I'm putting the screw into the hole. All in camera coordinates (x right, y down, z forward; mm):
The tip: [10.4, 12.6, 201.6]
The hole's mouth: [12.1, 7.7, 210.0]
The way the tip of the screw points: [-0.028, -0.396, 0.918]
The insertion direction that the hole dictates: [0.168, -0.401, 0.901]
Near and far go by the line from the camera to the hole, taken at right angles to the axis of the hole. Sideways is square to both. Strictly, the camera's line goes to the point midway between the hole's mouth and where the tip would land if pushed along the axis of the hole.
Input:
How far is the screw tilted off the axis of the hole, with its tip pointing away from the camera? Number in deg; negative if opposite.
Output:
+3

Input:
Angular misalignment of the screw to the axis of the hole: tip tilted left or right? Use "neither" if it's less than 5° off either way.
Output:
Left

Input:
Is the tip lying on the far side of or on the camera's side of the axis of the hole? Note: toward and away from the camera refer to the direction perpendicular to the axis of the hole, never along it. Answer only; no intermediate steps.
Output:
Far side
